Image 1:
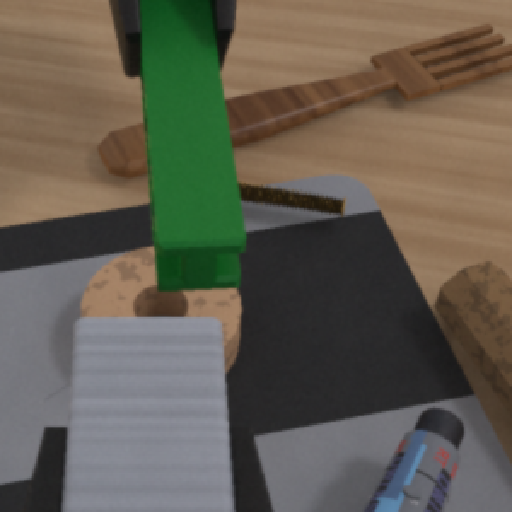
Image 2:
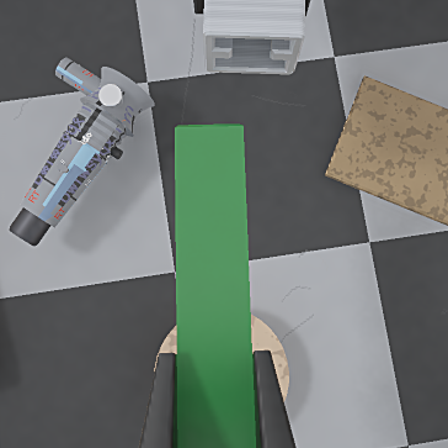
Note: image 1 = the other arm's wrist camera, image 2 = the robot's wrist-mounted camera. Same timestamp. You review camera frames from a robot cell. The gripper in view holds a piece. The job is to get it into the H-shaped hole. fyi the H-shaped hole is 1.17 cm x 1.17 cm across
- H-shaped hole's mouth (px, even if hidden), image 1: [148, 357]
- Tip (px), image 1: [200, 269]
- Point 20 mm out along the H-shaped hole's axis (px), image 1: [148, 222]
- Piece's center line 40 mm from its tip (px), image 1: [174, 44]
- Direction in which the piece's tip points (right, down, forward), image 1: [0.06, 0.80, -0.59]
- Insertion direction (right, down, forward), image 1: [0.00, 0.75, -0.66]
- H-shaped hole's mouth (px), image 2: [251, 56]
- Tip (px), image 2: [209, 135]
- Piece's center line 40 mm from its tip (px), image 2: [215, 401]
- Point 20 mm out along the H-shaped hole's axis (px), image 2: [248, 178]
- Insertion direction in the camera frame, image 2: [0.04, -0.98, 0.17]
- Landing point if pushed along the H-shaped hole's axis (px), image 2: [212, 56]
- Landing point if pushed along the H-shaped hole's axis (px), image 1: [205, 361]

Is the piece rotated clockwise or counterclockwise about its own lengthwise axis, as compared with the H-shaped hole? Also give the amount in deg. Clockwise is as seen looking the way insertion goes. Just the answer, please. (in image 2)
0°

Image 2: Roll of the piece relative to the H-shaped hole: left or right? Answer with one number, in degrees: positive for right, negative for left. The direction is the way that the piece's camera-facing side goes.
0

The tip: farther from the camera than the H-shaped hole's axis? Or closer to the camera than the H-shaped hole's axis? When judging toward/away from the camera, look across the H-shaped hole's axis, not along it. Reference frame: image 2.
Farther

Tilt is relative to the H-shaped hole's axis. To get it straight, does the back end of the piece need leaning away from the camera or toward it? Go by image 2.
Away from the camera

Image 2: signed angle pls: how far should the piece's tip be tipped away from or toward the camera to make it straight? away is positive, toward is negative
-5°

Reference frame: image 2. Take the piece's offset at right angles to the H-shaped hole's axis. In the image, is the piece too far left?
Yes

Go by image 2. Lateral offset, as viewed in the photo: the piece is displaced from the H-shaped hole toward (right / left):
Left

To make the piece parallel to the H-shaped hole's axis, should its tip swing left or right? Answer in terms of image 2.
Right

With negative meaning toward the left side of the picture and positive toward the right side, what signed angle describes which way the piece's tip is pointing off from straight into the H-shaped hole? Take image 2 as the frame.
-4°
